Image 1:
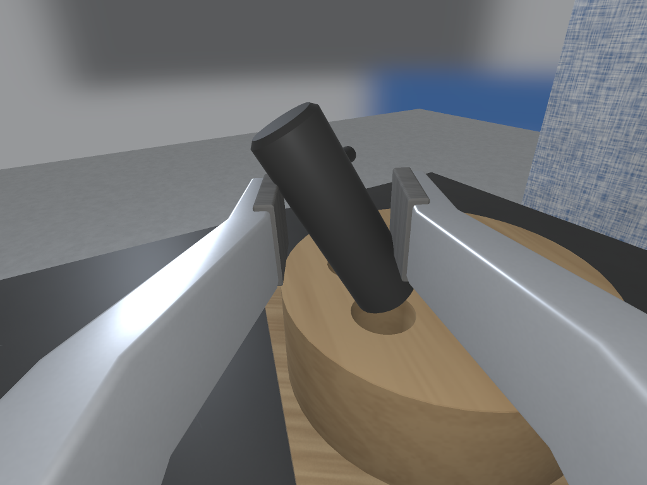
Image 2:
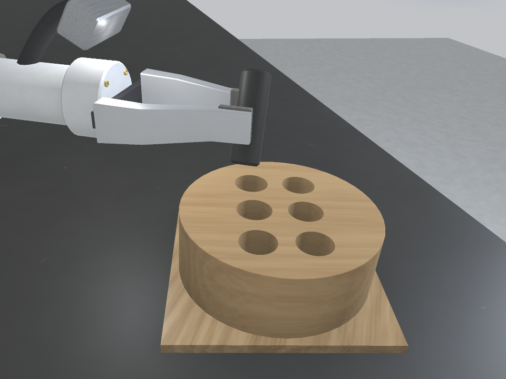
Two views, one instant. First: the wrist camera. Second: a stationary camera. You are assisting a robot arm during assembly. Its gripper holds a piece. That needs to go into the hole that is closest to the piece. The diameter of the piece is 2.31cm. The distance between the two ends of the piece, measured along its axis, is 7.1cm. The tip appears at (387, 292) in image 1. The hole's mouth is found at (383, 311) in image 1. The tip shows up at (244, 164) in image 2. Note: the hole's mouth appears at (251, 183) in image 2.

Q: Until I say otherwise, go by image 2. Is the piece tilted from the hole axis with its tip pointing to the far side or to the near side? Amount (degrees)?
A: Near side, 29°

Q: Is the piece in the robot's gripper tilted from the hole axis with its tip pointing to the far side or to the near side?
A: Near side

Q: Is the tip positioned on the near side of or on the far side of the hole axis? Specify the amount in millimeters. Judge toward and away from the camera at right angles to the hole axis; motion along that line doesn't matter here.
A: Far side, 1 mm

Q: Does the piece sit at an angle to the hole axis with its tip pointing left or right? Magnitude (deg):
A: Left, 3°

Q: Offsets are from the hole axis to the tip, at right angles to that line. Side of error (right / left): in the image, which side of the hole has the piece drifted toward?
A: Left

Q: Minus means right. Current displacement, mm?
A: 7 mm
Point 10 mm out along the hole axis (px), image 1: (384, 291)
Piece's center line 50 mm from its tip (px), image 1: (317, 181)
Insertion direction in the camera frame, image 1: [0.02, 0.88, 0.48]
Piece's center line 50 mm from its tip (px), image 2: (253, 99)
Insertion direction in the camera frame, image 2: [-0.08, 0.85, 0.51]
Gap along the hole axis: 15 mm
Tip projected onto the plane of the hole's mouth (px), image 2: (242, 181)
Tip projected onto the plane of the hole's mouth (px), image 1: (384, 323)

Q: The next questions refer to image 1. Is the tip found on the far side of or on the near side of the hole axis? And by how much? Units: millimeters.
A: Near side, 7 mm
